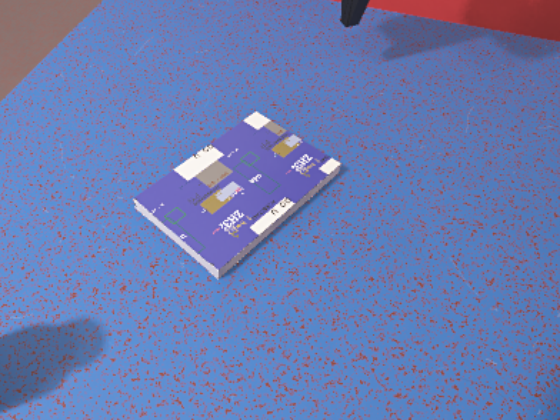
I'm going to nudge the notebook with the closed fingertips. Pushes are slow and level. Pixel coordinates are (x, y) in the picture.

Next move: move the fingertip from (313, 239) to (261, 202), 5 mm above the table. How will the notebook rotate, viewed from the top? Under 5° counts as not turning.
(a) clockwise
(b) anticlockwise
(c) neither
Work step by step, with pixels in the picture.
In the picture, it goes mostly left.
The center of mass is at (239, 185).
The push's line passes through the center of mass.
Pushing left, through the center of mass, slides it with almost no turn.
Answer: c
